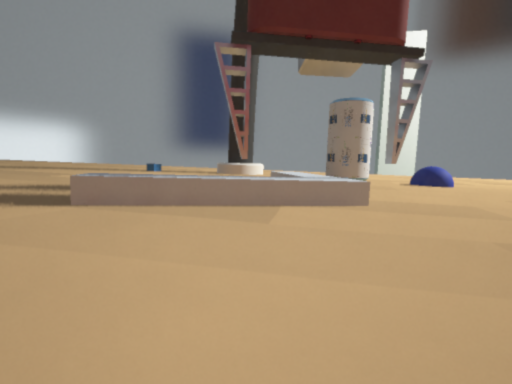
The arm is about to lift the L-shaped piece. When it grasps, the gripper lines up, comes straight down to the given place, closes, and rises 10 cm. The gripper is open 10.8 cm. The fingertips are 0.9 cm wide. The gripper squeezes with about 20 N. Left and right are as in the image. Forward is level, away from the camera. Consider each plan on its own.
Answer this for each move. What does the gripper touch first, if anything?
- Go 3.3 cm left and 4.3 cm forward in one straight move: Nothing
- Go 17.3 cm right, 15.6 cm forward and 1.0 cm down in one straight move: Nothing
